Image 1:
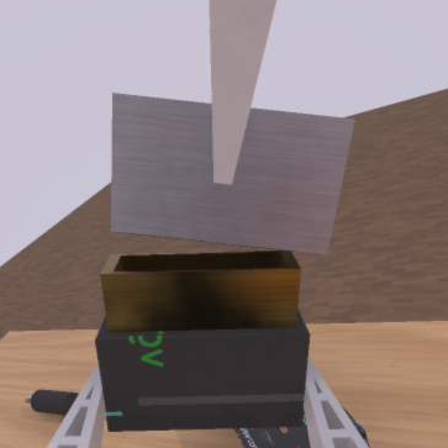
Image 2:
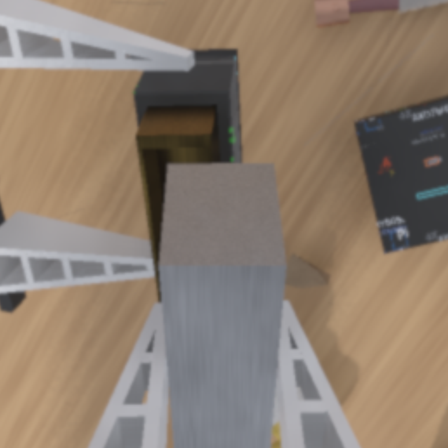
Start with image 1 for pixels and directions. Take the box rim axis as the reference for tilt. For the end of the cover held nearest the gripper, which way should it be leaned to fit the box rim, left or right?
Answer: left
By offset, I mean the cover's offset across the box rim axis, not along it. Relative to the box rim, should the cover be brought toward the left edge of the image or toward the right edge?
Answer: It should be brought toward the left edge.
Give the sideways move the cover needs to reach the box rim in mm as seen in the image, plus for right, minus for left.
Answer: -5.6 mm
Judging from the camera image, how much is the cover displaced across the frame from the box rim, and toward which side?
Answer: 5.6 mm toward the right
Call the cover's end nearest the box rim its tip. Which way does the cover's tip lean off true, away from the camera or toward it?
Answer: Toward
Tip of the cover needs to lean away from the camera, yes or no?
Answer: Yes
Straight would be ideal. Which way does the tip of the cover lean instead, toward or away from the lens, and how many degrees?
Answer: Toward the lens, 4°
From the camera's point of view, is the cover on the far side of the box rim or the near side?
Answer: The far side
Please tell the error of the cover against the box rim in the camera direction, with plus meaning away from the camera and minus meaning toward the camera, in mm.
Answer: +9.1 mm
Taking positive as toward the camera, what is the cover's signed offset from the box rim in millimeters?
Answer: -9.1 mm
